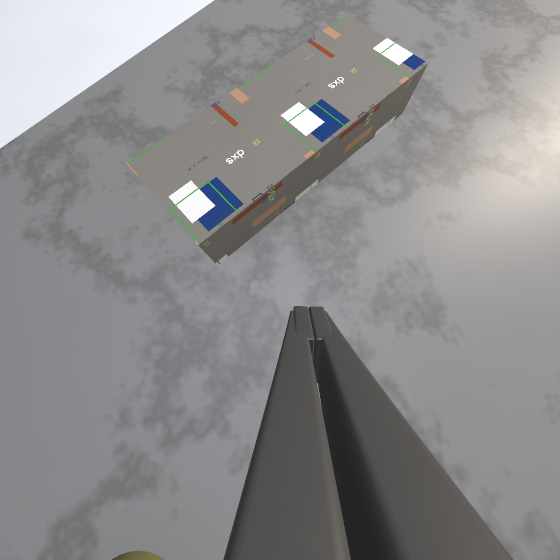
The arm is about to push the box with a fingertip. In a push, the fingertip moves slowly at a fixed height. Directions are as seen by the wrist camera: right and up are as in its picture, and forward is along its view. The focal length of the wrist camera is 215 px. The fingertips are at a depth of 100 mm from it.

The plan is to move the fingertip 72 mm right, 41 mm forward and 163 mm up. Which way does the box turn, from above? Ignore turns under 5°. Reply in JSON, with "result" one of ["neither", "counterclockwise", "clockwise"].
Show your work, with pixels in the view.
The push goes from (307, 324) to (409, 64).
In the view, it goes mostly up.
The center of mass is at (285, 134).
The push's line passes right of the center of mass.
Pushing up, right of the center of mass, turns it counterclockwise.
Answer: {"result": "counterclockwise"}

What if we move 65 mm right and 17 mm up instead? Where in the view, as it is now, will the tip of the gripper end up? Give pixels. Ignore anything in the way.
(446, 289)

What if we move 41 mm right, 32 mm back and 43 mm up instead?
(449, 209)
